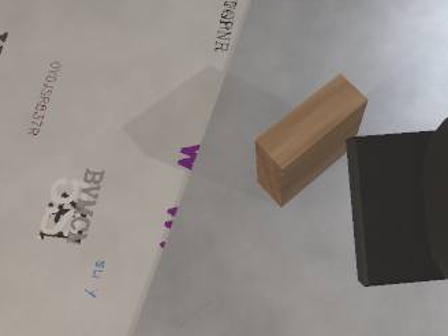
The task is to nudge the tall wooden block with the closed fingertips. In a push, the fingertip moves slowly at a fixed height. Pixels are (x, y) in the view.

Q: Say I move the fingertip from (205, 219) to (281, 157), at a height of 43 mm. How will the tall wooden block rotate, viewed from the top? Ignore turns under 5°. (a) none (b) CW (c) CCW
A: a
